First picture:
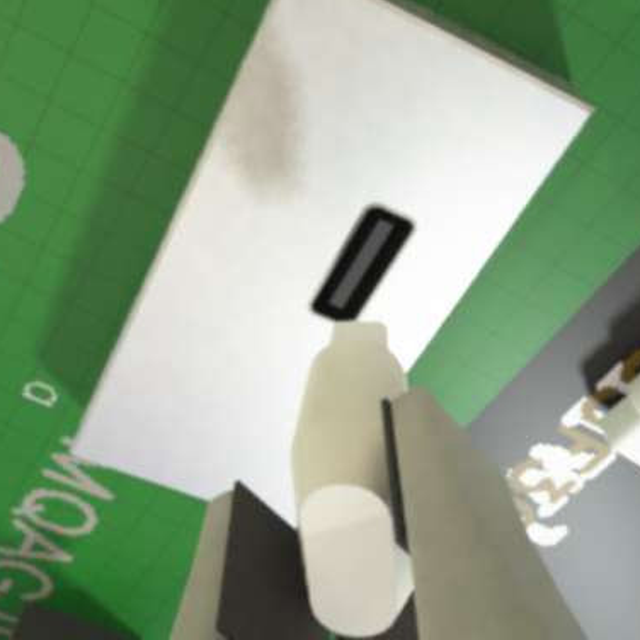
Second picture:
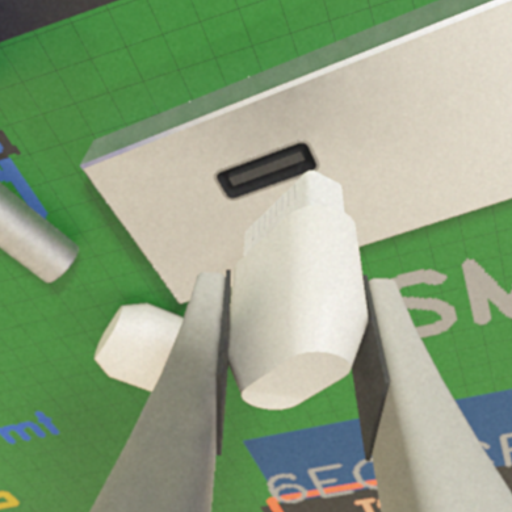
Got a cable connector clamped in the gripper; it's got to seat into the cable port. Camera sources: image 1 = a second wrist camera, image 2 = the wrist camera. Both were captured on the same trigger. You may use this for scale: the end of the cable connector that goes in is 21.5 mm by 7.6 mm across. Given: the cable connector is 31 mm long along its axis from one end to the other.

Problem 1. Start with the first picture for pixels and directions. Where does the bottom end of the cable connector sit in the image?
[364, 390]
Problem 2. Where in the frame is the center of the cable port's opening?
[360, 268]
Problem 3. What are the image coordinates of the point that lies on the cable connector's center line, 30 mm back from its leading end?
[350, 556]
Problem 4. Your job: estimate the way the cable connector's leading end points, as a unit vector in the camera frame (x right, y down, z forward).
[0.12, -0.35, 0.93]
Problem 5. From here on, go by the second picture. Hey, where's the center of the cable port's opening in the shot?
[266, 171]
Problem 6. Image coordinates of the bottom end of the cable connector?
[290, 211]
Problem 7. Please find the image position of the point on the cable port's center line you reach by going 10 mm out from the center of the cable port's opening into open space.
[266, 198]
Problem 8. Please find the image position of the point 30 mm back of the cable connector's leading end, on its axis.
[293, 375]
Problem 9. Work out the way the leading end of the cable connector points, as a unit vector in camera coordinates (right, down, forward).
[0.03, -0.64, 0.77]
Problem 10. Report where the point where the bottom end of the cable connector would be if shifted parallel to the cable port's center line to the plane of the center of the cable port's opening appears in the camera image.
[287, 151]
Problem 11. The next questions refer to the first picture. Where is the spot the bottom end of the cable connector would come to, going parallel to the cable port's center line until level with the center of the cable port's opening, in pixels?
[358, 304]
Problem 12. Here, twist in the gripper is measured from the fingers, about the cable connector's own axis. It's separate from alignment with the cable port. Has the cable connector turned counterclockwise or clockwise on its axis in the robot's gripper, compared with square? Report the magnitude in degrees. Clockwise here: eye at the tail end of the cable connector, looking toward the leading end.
clockwise, 31°
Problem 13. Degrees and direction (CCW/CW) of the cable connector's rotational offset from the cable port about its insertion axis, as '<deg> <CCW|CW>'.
32 CCW
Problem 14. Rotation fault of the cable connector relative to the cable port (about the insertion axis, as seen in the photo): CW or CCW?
CCW
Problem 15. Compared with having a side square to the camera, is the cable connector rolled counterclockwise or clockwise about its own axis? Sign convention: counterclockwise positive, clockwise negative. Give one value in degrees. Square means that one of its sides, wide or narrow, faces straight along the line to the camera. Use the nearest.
8
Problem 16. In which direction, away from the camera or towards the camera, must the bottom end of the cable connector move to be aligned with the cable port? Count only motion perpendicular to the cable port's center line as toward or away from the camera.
towards
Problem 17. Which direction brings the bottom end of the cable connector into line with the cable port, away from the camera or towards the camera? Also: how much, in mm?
towards, 6.8 mm
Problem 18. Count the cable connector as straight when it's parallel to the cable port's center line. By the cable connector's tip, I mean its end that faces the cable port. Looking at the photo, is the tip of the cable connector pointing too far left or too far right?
It's pointing too far right.
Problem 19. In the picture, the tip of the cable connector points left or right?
right
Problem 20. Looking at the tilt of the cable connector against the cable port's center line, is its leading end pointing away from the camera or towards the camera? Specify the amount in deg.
away, 9°
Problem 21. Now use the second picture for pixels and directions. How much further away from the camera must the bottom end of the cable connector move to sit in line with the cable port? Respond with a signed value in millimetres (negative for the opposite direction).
4.9
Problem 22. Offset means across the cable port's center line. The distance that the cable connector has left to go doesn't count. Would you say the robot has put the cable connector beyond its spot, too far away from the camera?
No
